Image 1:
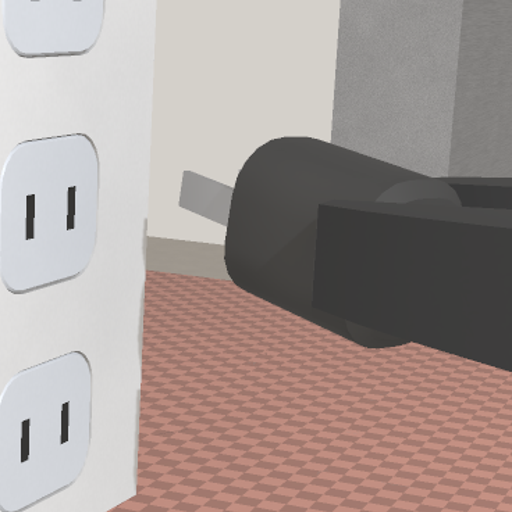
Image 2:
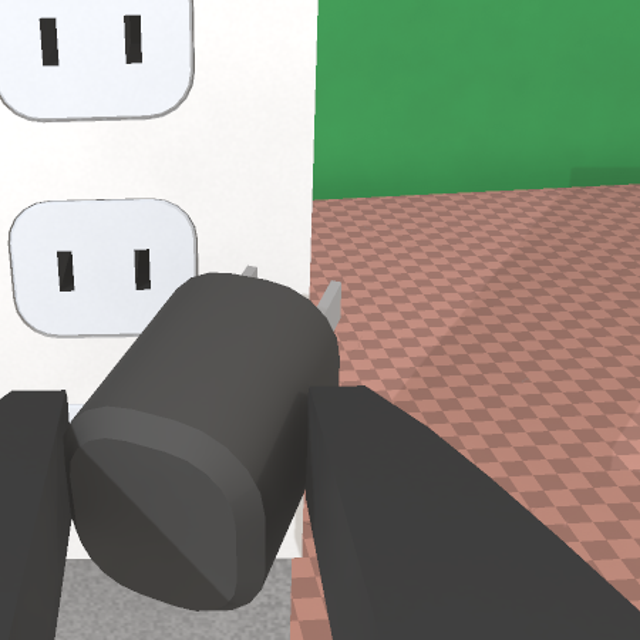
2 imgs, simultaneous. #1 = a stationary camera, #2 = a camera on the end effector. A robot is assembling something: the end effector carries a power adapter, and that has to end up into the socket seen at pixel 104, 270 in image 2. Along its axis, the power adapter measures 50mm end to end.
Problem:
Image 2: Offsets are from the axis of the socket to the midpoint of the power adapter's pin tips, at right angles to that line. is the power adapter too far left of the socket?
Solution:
no

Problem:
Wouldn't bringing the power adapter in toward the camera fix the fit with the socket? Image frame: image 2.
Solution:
No

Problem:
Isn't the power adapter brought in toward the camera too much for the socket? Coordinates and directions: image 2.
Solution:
Yes

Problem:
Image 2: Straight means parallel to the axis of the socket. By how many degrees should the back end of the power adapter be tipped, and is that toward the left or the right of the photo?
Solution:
24°, toward the right.

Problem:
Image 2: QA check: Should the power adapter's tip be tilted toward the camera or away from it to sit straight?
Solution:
The tip should be tilted 7° away from the camera.

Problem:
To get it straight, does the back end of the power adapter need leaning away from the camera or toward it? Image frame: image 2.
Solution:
Toward the camera

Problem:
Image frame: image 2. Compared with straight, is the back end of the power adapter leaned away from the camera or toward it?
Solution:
Away from the camera
